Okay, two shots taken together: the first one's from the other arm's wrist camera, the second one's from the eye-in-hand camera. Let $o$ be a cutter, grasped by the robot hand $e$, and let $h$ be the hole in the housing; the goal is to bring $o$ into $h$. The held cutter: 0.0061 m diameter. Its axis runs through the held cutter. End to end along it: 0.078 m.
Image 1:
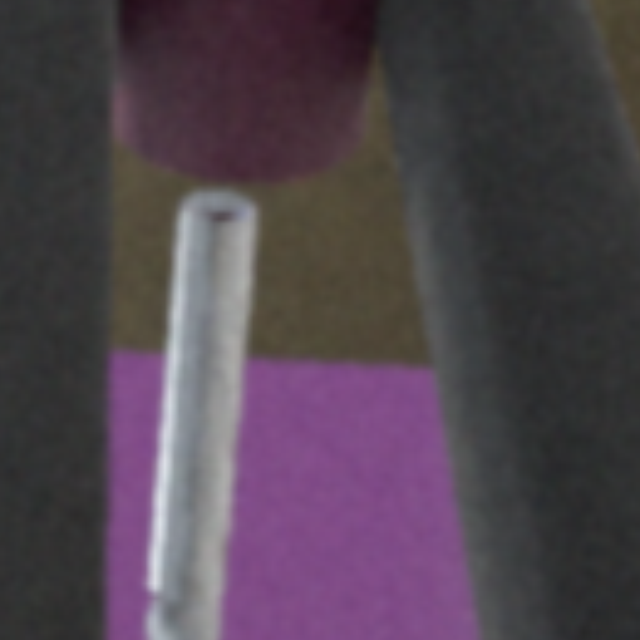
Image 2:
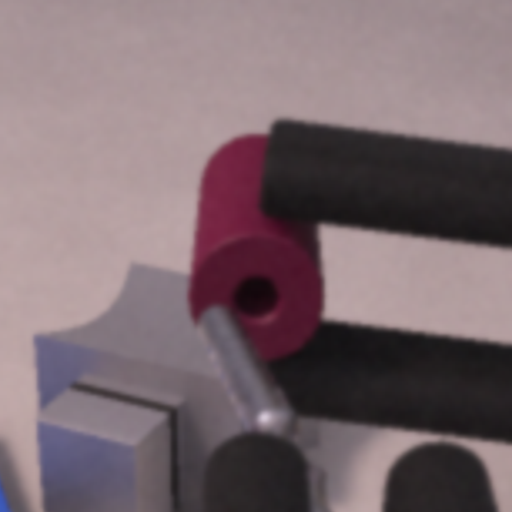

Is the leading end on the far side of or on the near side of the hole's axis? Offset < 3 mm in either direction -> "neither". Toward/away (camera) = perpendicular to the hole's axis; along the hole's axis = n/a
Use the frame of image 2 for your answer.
neither
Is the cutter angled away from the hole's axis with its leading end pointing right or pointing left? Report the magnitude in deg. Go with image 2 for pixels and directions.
13° left
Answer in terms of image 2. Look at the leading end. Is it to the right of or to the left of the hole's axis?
Left
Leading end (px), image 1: [219, 201]
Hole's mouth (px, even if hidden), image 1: [233, 117]
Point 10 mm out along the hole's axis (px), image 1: [224, 225]
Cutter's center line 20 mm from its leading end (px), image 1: [200, 427]
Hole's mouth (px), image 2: [256, 299]
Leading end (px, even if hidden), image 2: [217, 324]
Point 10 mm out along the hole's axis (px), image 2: [256, 325]
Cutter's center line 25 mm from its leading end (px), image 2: [257, 398]
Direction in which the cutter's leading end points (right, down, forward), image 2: [-0.23, -0.47, 0.85]
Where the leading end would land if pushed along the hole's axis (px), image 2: [219, 295]
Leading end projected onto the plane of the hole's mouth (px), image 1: [230, 81]
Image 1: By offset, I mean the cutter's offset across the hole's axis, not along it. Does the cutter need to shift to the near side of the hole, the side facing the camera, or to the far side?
near
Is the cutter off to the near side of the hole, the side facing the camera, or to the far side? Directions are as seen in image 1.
far
